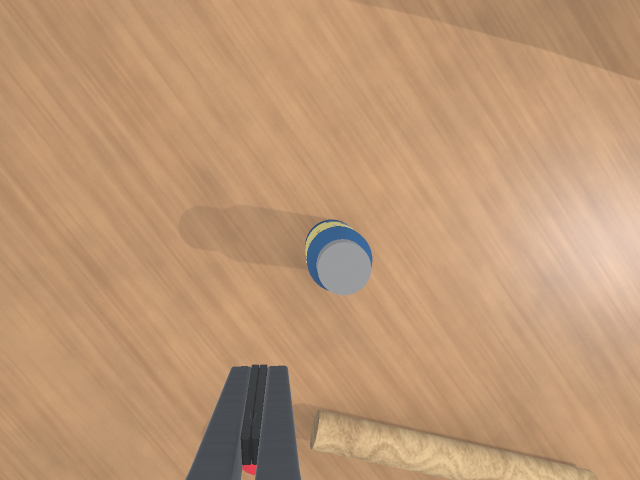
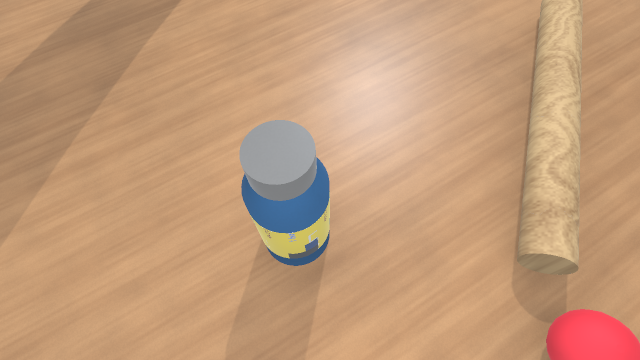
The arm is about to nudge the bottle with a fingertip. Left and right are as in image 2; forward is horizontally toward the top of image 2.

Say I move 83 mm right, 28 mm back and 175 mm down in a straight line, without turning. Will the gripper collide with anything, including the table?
No.
